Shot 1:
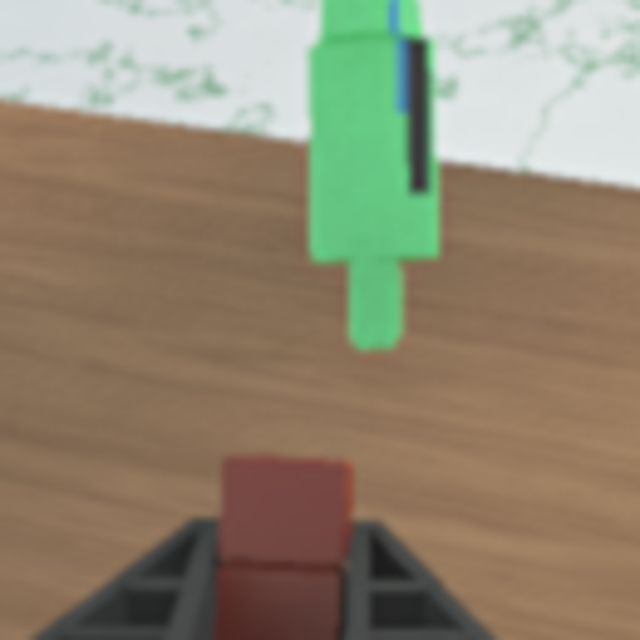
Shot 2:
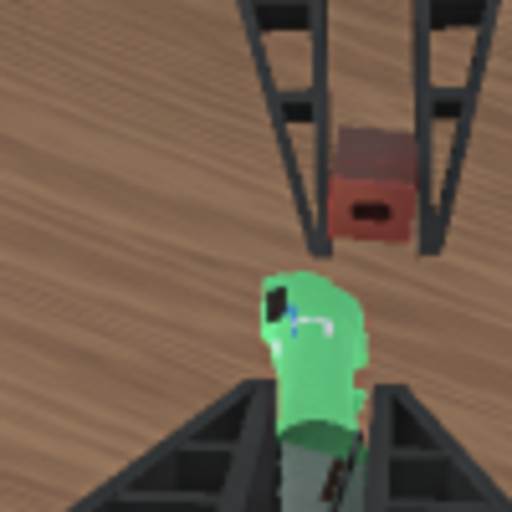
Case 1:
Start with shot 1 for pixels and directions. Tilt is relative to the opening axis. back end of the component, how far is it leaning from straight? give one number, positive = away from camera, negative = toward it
-2.5°
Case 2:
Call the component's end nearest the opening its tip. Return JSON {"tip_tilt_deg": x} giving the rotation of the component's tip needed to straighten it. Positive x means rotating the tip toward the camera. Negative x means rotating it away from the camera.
{"tip_tilt_deg": 2.5}
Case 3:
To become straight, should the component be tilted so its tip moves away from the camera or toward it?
It should be tilted so its tip moves toward the camera.
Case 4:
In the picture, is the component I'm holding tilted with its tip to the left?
No
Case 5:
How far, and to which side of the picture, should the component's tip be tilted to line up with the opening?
3.8° to the left
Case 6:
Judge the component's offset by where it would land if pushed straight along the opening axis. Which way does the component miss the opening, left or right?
right
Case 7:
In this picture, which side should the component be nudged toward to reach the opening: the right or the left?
It should be nudged toward the left.
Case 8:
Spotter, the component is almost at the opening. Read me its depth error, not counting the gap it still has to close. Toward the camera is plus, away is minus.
-4.6 mm
